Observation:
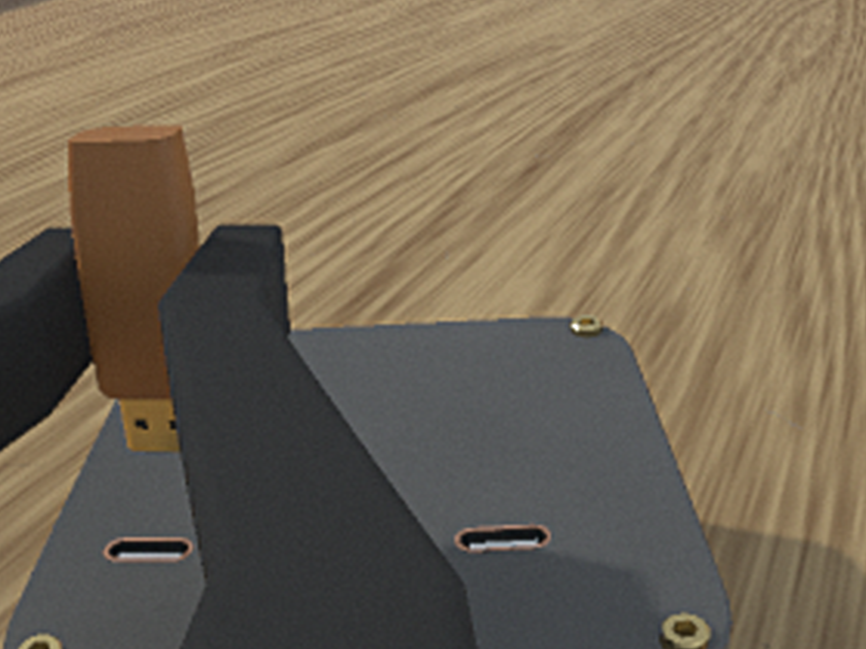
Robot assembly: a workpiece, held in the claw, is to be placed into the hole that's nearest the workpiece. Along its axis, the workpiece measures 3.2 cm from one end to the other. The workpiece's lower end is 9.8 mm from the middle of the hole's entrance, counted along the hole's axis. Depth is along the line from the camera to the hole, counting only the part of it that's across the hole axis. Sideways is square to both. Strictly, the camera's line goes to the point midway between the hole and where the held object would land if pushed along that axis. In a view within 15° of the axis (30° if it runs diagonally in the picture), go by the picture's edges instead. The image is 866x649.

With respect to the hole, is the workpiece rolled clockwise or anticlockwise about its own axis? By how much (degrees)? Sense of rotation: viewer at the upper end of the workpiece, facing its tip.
3° clockwise
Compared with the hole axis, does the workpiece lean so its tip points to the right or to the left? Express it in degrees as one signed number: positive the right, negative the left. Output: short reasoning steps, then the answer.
Tip at x=166, y=447
30 mm back along its center line: x=126, y=152
If it were straight, that would be at x=113, y=156
The difference has a component of 14.6 px to the right
At about 11.16 px/mm, that's 14.6 / 11.16 = 1.3 mm
Its upper end leans asin(1.3 / 30) = 2° that way, so its tip points to the left
Final answer: -2
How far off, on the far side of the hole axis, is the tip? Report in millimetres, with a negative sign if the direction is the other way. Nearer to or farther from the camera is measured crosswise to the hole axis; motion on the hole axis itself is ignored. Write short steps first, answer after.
Tip at x=166, y=447, hole at x=148, y=549
Gap along the axis ≈ 9.8 mm
Pushed straight in, it lands at x=184, y=525
Its miss has a component of 15.0 px further from the camera
Scale that way ≈ 5.68 px/mm
Offset = 15.0 / 5.68 = 2.6 mm
Final answer: 2.6
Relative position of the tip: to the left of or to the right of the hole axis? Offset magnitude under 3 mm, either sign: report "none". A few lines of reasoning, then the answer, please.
Tip at x=166, y=447, hole at x=148, y=549
Gap along the axis ≈ 9.8 mm
Pushed straight in, it lands at x=184, y=525
Its miss has a component of 41.7 px to the right
Scale that way ≈ 9.49 px/mm
Offset = 41.7 / 9.49 = 4.4 mm
Final answer: right
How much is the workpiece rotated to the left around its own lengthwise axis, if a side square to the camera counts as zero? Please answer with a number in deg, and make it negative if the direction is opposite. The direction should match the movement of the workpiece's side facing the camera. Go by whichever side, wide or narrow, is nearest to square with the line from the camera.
21
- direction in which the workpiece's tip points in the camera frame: [0.00, 0.92, 0.38]
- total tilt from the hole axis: 3°
